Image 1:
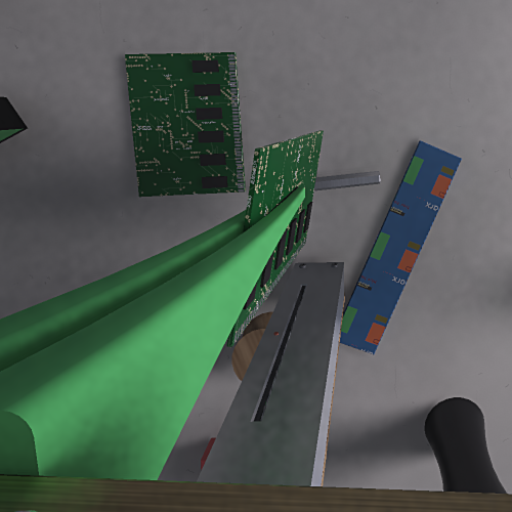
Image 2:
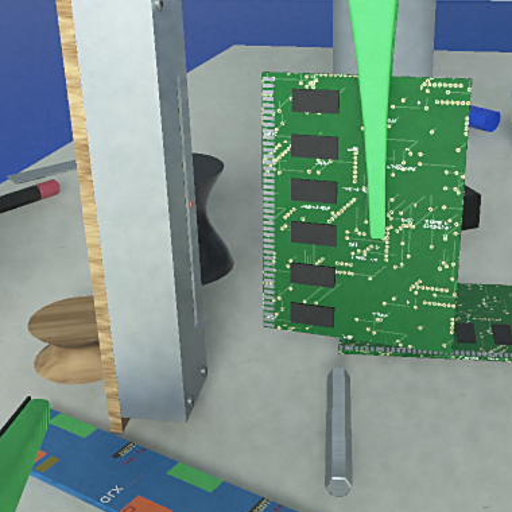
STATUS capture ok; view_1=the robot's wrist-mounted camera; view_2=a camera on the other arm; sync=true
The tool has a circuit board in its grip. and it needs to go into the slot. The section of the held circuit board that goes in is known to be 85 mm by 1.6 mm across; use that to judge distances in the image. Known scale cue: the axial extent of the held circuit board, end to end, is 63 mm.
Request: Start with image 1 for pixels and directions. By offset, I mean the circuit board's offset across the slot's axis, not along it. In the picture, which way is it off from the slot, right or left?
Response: left

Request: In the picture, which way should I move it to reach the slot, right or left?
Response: right

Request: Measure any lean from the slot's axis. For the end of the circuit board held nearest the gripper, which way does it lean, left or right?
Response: right

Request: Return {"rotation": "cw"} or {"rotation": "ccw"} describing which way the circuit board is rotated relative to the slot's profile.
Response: {"rotation": "cw"}

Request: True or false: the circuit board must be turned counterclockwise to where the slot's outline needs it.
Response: True
